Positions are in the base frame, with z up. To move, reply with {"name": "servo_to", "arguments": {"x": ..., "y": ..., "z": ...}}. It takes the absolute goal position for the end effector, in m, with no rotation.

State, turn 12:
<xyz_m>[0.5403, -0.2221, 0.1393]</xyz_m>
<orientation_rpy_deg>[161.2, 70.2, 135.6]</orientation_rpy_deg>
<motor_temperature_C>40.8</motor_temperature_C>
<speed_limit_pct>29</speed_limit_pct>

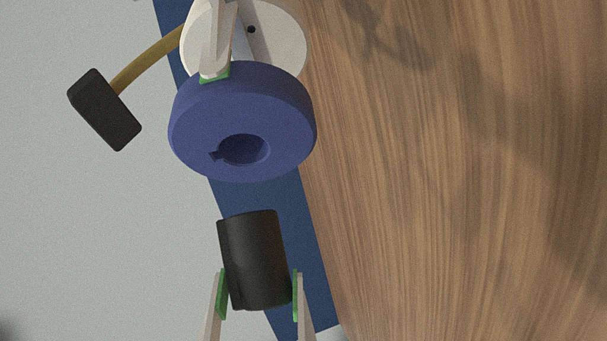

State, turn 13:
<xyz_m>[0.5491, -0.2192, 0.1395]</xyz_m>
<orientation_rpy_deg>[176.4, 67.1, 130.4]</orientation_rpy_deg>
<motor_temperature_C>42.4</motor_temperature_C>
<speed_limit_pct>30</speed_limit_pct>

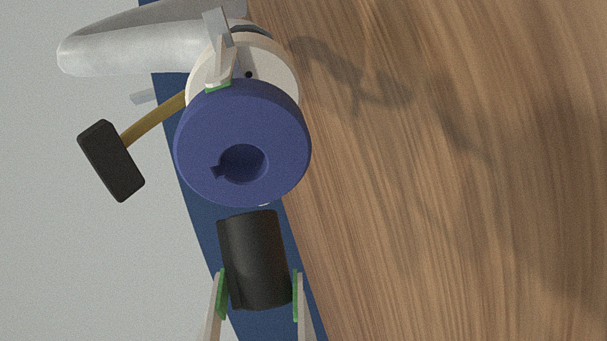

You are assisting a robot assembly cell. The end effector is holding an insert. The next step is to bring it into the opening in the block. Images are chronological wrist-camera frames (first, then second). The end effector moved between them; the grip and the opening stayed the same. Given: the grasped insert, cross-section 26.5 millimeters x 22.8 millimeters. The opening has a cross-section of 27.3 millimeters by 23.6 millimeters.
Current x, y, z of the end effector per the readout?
[0.5491, -0.2192, 0.1395]
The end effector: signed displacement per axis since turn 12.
[0.0088, 0.0029, 0.0002]
